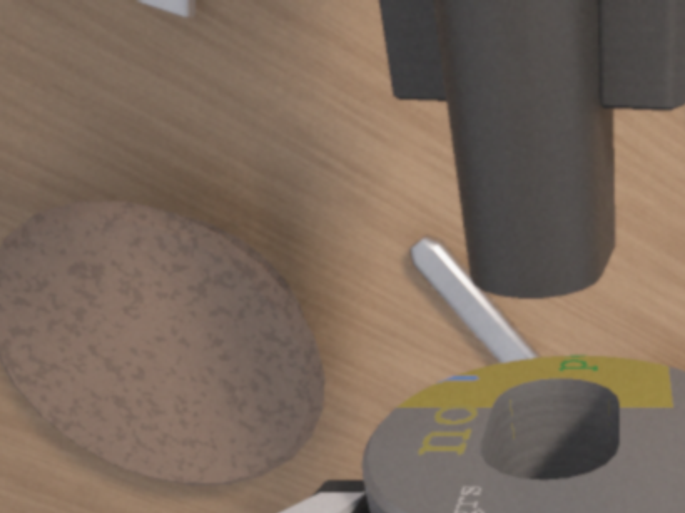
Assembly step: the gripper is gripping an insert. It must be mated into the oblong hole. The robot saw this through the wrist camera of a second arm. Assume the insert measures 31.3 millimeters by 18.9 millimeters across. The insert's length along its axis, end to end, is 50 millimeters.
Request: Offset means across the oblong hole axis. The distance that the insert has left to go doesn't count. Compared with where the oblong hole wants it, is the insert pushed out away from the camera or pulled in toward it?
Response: Pushed out

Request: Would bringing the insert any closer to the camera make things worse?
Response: No

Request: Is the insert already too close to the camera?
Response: No

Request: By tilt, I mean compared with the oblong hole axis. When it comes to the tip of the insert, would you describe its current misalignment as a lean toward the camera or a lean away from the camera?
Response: Away

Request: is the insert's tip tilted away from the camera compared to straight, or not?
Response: yes

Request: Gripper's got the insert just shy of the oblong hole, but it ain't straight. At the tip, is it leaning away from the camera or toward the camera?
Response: Away

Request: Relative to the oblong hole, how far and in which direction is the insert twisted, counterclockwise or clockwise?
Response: It's twisted 8° clockwise.

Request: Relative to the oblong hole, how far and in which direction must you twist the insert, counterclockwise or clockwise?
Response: Twist it 8° counterclockwise.

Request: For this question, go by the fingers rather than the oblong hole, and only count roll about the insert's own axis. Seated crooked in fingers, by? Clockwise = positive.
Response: -11°

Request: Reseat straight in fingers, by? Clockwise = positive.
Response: +11°

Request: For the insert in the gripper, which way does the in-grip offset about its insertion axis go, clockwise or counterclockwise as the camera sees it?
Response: counterclockwise
